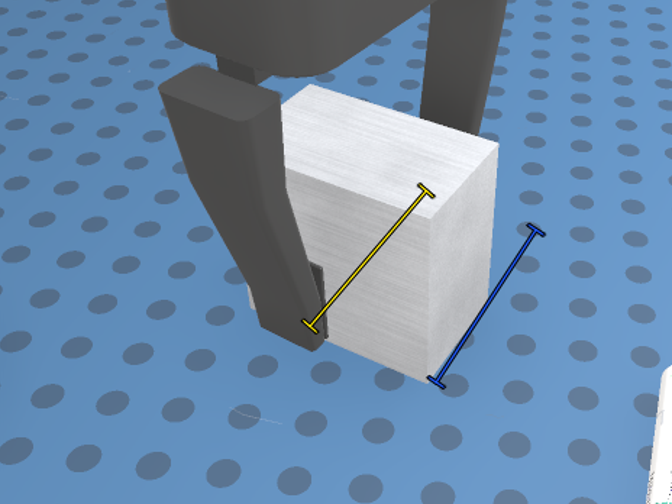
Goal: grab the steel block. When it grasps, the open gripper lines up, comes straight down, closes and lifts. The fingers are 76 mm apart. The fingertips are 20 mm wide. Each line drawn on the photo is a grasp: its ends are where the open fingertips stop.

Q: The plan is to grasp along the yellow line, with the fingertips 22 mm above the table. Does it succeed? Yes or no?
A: Yes
